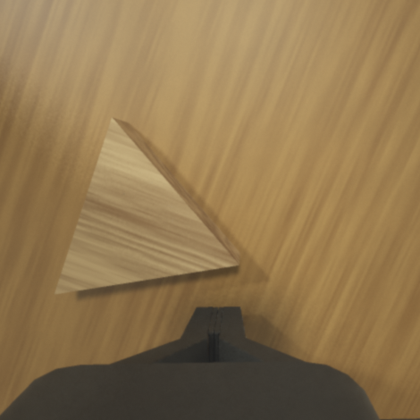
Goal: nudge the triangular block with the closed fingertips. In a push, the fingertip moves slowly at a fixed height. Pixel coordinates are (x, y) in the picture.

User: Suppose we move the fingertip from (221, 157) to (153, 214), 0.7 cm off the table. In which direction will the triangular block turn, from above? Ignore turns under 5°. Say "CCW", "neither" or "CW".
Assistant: neither
